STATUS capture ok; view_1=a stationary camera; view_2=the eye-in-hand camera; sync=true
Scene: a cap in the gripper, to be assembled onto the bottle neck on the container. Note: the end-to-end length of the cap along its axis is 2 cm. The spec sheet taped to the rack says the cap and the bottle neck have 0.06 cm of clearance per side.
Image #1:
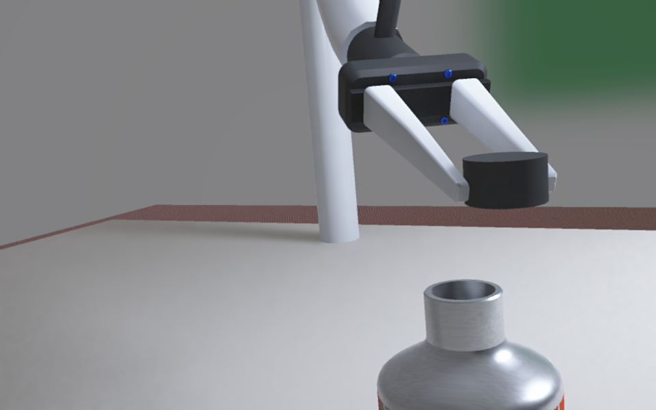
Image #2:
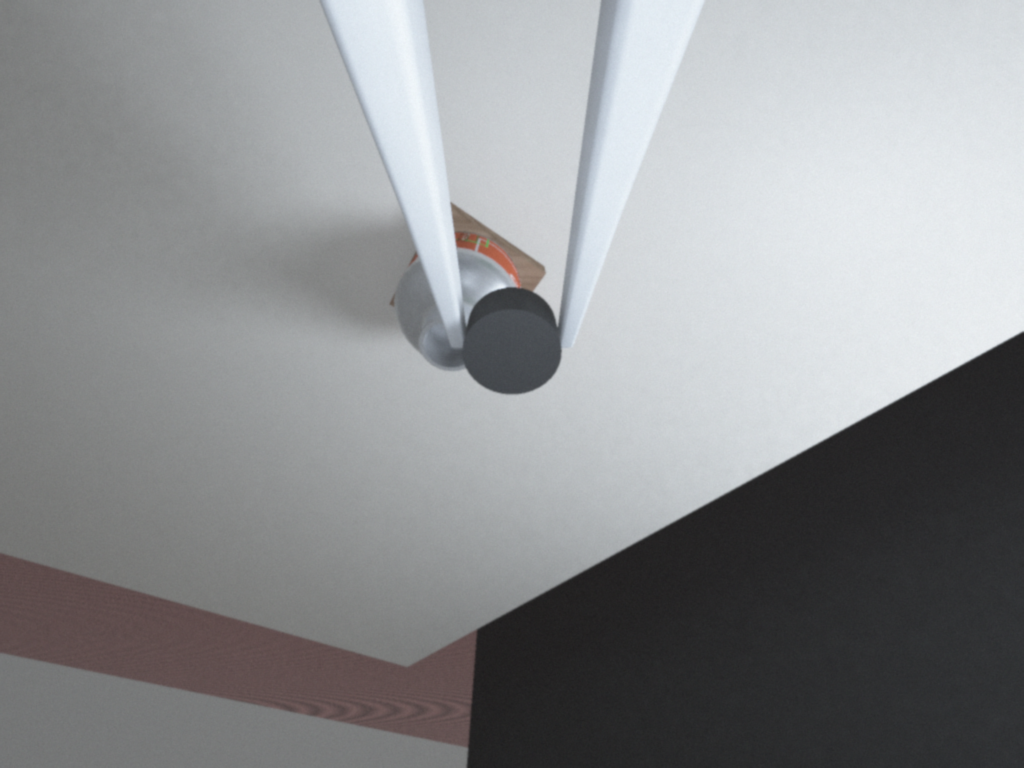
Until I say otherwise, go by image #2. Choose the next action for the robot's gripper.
Shift the cap 27 mm left and 31 mm away from the camera. Then guide it straight on.
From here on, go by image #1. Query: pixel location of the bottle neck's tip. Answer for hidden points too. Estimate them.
(462, 289)
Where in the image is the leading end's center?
(506, 201)
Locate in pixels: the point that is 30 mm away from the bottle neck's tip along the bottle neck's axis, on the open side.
(458, 217)
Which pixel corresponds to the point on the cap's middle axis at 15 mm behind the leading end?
(504, 168)
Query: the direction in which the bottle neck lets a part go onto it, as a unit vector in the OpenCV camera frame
[0.09, 0.98, 0.16]
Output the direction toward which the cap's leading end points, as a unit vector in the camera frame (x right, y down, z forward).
[0.08, 0.98, 0.17]
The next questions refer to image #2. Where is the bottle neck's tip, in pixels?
(449, 346)
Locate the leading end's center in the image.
(512, 329)
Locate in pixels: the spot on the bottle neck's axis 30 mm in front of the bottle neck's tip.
(439, 379)
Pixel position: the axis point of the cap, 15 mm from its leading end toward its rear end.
(512, 347)
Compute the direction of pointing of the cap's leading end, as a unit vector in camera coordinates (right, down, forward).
[0.00, -0.59, 0.81]
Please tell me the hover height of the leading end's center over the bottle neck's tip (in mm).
29 mm
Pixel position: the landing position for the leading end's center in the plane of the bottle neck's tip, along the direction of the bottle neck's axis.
(512, 300)
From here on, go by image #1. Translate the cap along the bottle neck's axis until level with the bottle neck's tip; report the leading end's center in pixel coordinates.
(508, 265)
